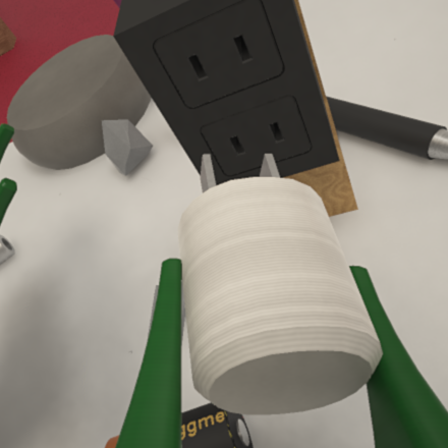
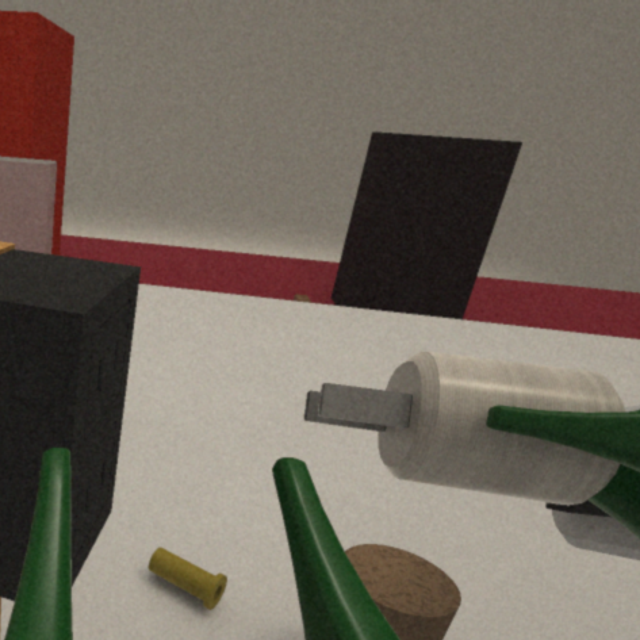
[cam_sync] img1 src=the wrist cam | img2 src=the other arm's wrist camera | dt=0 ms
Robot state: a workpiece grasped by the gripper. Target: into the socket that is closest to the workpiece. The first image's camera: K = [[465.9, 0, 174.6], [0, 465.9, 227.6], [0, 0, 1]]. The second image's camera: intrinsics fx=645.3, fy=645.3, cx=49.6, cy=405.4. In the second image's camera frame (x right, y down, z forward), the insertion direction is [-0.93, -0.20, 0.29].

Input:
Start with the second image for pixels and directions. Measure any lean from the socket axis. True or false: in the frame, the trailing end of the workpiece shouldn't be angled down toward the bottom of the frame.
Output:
False
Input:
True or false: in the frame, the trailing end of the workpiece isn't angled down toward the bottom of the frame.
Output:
True
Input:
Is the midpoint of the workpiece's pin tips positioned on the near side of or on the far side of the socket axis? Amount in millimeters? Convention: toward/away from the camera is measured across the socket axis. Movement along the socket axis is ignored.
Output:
Far side, 2.3 mm
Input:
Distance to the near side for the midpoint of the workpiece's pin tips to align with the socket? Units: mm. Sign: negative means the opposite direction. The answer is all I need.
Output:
+2.3
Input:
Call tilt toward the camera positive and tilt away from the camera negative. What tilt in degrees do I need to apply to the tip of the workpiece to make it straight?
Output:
-7°
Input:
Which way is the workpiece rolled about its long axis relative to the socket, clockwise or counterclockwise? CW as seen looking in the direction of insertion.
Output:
Clockwise
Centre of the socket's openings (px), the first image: [219, 58]
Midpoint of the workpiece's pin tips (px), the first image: [235, 165]
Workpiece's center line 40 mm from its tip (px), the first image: [277, 337]
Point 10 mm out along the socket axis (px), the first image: [220, 80]
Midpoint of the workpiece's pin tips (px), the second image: [312, 402]
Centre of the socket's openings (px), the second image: [108, 366]
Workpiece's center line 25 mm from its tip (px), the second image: [450, 421]
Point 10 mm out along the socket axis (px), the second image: [154, 375]
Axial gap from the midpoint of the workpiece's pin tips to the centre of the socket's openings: 41.2 mm
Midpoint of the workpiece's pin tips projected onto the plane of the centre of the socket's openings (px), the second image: [111, 364]
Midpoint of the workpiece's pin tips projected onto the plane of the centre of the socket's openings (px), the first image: [228, 56]
